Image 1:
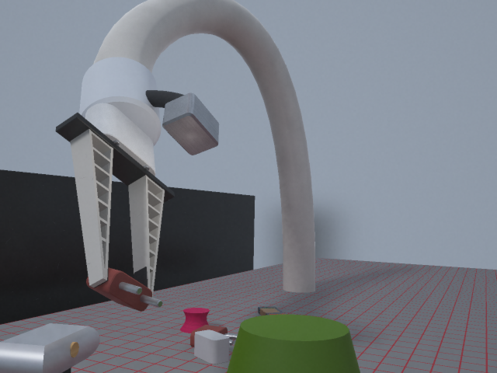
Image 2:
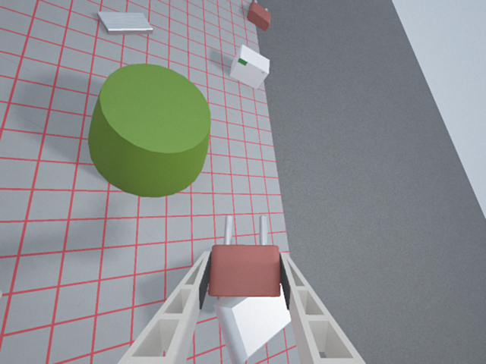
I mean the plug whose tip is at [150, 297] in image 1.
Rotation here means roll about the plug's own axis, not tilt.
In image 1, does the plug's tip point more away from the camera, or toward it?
Toward
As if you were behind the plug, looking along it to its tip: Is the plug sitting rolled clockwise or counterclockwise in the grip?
Counterclockwise
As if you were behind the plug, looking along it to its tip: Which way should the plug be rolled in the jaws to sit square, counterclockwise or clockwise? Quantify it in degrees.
Clockwise, 3°
